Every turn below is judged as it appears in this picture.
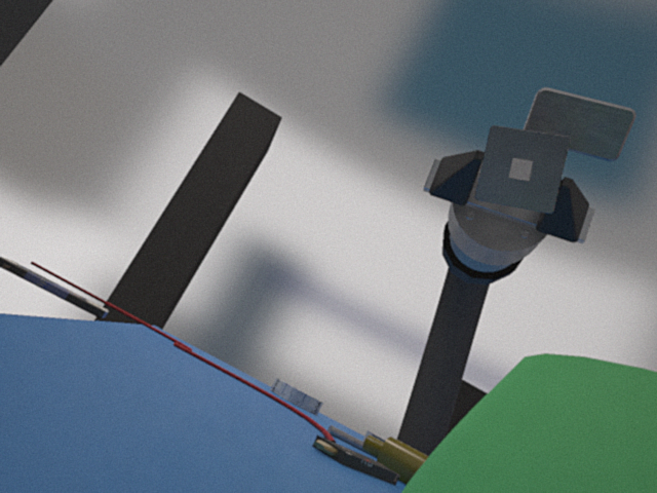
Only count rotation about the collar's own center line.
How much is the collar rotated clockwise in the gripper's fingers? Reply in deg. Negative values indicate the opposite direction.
-8
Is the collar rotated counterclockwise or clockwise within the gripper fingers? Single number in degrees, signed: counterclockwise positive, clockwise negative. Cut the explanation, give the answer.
8
